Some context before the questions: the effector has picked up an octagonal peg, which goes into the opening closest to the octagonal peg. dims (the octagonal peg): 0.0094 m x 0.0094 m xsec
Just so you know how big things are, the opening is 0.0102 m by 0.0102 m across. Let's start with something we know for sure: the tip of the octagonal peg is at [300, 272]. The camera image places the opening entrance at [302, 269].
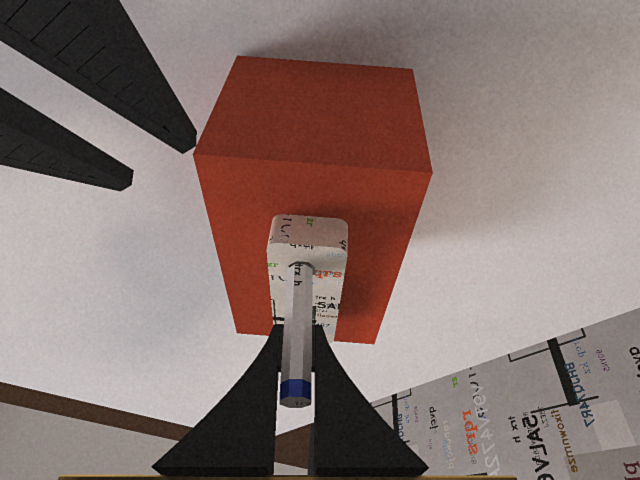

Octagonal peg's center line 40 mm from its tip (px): [296, 375]
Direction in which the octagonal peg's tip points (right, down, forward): [-0.01, -0.75, 0.66]
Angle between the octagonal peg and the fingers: 0°
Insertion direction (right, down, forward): [0.06, -0.76, 0.65]
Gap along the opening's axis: 1.4 mm
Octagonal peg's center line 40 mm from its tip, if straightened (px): [287, 375]
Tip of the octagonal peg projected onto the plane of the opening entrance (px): [300, 269]
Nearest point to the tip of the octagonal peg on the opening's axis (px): [301, 272]

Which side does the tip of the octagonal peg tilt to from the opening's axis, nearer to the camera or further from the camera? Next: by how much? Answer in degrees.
Further, 1°

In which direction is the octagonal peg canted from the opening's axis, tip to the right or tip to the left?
Left

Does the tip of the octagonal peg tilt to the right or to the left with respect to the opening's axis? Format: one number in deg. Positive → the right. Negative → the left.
-4
